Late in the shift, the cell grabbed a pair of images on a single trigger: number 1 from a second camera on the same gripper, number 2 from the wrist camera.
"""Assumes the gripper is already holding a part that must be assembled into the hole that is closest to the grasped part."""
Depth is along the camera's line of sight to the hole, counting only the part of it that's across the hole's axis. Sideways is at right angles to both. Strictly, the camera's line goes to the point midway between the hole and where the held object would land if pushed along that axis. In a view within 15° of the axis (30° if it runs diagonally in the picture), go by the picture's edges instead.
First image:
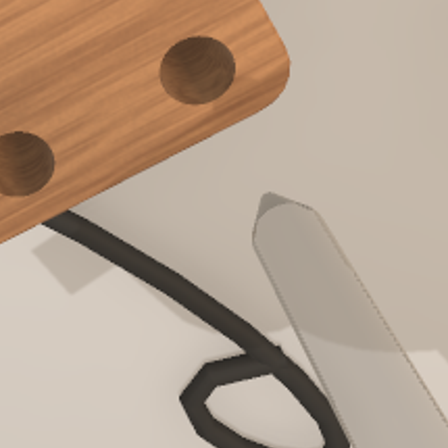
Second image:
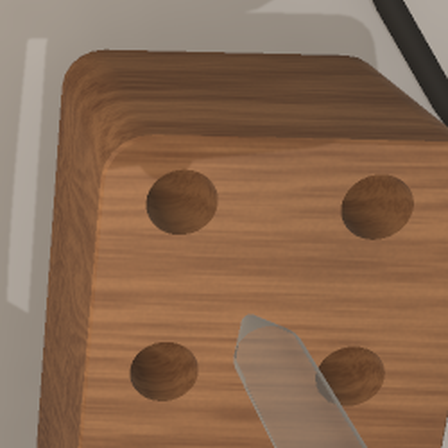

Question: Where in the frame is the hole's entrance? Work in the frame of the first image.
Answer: [197, 70]
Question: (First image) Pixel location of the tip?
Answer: [269, 200]
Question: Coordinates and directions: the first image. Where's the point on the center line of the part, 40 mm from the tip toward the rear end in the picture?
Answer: [397, 431]
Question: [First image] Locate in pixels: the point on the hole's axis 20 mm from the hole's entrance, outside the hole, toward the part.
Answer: [233, 134]
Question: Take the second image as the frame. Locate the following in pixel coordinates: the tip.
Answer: [250, 321]
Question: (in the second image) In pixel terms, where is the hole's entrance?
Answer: [182, 202]
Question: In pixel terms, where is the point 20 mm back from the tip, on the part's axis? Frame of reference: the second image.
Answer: [302, 417]
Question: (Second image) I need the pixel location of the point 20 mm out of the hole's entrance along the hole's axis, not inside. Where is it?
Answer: [215, 263]
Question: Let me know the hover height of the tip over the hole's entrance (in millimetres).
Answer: 36.1 mm
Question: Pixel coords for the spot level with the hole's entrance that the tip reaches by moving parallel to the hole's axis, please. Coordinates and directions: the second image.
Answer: [182, 201]
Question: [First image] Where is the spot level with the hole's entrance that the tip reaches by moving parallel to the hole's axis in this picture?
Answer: [197, 72]
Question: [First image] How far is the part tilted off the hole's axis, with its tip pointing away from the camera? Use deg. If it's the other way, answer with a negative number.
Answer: 1
